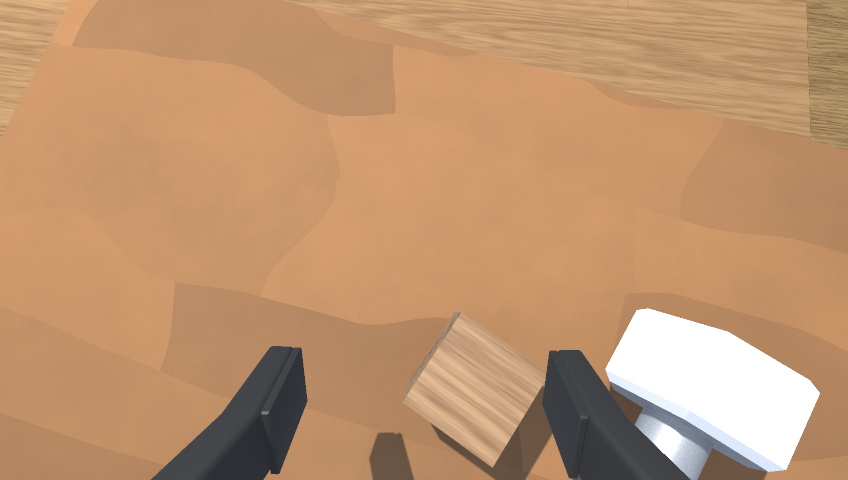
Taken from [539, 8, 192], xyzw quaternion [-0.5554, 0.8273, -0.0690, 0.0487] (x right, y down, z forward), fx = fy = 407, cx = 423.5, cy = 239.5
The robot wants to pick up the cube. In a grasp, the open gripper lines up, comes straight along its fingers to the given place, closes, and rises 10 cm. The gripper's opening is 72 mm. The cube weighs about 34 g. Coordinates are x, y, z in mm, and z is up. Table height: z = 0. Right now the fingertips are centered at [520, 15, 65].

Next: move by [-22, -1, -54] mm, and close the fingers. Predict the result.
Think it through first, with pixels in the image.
Open fingertips: [361, 404] and [532, 407]
Their height above the table: 11 mm
Way in: clear.
The fingers overlap it by 31 mm from their tips.
They meet a corner or a slope.
That's too steep for friction to hold.
Answer: It slips out as the fingers close.

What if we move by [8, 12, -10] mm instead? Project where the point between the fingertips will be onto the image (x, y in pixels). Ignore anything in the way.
[381, 362]
